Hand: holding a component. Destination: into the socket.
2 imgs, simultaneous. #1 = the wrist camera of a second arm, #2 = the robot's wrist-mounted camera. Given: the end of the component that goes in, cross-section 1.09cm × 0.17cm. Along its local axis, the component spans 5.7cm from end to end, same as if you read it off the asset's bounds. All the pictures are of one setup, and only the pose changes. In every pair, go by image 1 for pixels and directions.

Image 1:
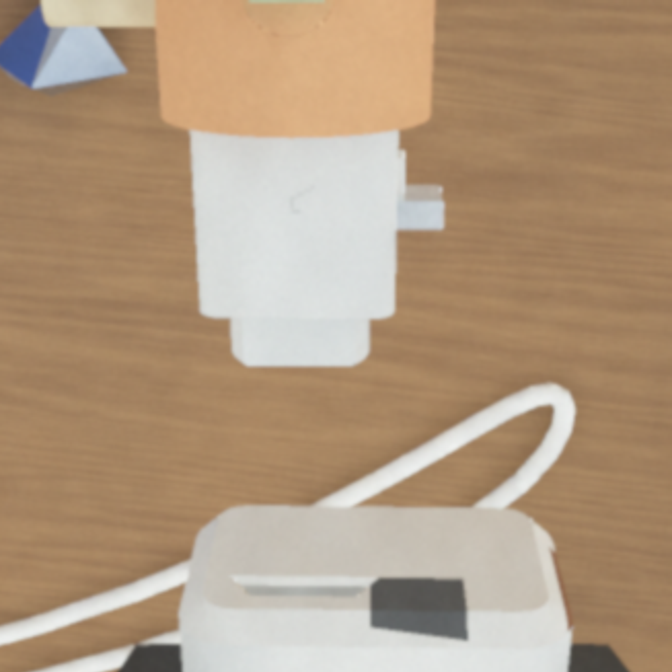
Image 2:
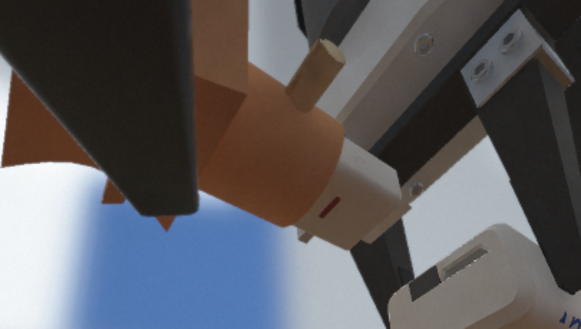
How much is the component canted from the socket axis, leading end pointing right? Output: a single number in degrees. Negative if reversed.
0
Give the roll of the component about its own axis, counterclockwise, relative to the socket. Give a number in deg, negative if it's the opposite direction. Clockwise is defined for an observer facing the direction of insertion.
0
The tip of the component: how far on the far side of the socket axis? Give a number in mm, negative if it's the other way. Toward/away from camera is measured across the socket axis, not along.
0.0

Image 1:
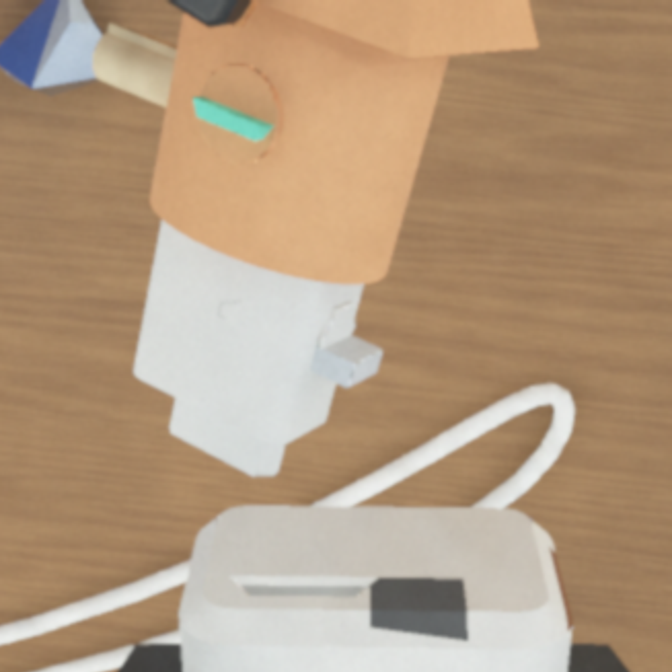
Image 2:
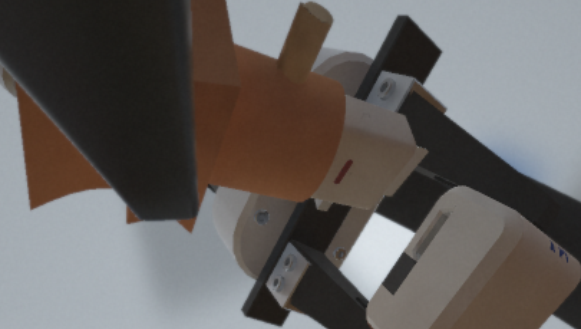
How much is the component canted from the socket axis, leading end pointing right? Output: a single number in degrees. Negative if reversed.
-14
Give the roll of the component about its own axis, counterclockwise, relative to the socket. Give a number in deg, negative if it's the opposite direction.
-29
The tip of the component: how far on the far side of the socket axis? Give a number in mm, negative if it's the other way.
0.6
